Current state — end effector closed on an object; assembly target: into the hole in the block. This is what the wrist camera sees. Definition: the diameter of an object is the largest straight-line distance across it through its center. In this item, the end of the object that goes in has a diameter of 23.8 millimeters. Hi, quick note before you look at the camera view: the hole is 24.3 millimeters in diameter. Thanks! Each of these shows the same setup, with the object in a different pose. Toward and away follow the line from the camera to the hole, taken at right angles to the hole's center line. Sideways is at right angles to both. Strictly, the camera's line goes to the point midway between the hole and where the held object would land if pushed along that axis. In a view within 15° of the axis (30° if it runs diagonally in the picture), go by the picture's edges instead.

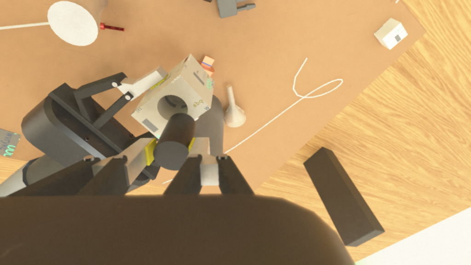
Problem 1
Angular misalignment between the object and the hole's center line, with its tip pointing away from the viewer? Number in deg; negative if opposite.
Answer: -1

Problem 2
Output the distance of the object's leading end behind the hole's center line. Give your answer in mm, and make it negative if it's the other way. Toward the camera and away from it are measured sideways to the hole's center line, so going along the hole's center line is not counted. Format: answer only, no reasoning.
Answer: +4.2
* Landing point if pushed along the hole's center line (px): [184, 117]

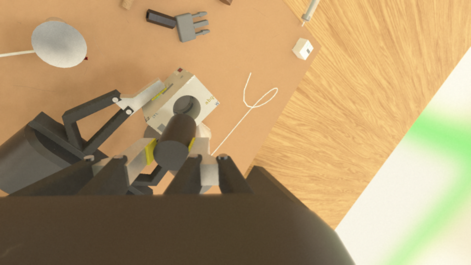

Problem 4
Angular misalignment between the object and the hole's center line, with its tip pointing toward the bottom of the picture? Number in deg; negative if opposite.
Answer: -10

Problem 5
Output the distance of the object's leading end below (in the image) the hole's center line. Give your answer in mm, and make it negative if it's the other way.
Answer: +6.3
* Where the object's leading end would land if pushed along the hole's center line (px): [177, 117]

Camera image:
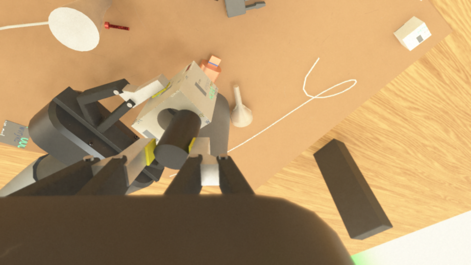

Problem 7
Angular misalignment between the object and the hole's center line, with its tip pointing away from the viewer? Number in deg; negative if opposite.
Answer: -7

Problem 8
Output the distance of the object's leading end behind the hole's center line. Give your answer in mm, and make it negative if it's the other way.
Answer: -7.4
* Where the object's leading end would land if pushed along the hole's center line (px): [188, 119]

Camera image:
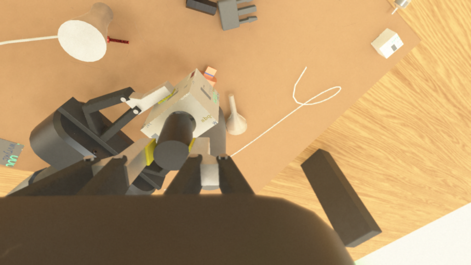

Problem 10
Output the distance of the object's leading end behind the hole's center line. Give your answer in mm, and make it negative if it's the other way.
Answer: -3.5
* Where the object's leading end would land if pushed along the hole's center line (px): [180, 119]

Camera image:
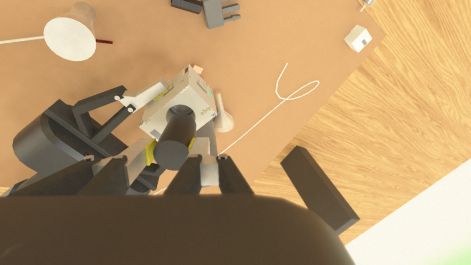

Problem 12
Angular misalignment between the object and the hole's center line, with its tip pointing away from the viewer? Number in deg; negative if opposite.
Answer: -2

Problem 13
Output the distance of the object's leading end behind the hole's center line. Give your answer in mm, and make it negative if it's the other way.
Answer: -0.4
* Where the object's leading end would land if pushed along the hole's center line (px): [183, 117]

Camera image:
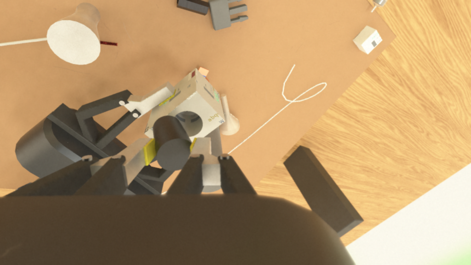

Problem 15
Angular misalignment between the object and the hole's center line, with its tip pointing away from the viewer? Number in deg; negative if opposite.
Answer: +5
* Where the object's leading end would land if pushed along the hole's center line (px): [167, 125]

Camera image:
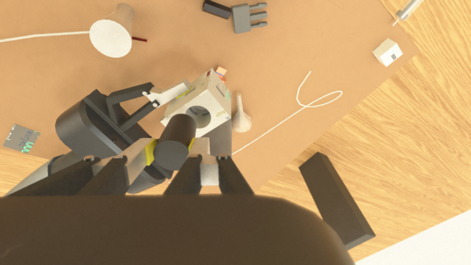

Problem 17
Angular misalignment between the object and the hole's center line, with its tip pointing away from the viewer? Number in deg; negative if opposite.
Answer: 0

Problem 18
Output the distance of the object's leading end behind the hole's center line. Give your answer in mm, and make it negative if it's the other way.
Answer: -6.6
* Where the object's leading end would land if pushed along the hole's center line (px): [188, 108]

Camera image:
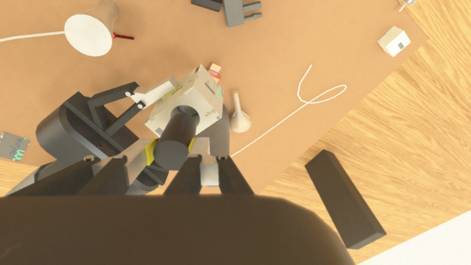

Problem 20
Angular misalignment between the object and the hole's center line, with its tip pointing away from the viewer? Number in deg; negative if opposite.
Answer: 0

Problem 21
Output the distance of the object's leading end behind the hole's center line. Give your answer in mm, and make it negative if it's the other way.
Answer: 0.0
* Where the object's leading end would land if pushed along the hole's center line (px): [185, 118]
